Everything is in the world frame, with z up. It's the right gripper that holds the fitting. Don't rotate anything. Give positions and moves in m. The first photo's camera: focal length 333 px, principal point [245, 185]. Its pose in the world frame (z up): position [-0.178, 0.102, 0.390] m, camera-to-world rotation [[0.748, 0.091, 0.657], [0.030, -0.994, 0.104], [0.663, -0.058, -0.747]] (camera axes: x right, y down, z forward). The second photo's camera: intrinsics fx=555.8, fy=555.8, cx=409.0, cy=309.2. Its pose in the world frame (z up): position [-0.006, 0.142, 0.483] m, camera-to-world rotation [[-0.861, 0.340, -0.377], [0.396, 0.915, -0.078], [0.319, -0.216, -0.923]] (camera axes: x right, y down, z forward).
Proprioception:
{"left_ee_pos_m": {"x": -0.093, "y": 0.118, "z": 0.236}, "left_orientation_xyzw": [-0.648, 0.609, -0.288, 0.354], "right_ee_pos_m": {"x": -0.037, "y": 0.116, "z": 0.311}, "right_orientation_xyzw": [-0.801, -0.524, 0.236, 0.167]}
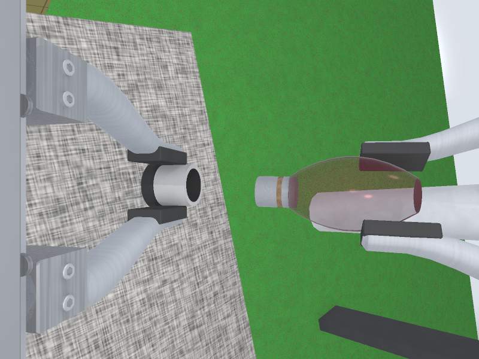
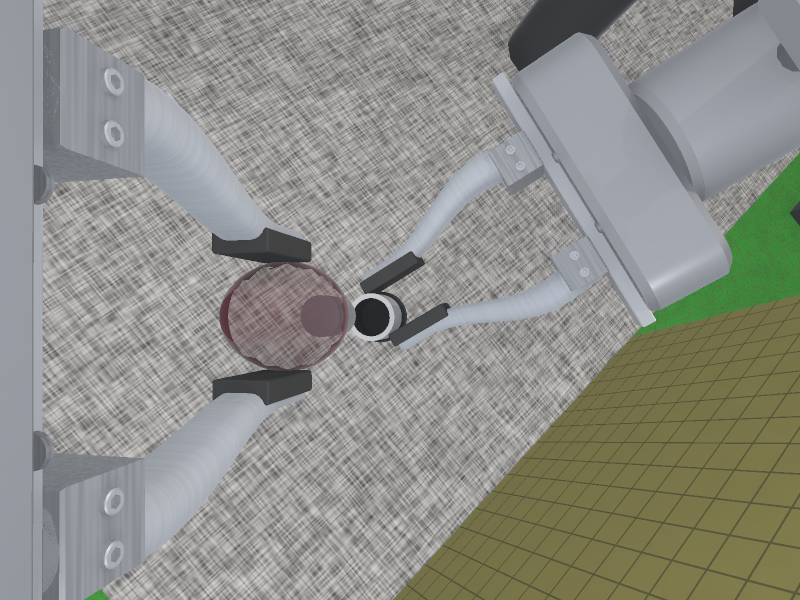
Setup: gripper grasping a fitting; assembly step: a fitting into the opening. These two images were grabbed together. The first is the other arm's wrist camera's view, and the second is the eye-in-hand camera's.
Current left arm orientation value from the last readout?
[-0.648, 0.609, -0.288, 0.354]
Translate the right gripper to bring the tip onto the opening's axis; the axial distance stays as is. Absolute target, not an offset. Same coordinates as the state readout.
{"x": -0.041, "y": 0.119, "z": 0.313}
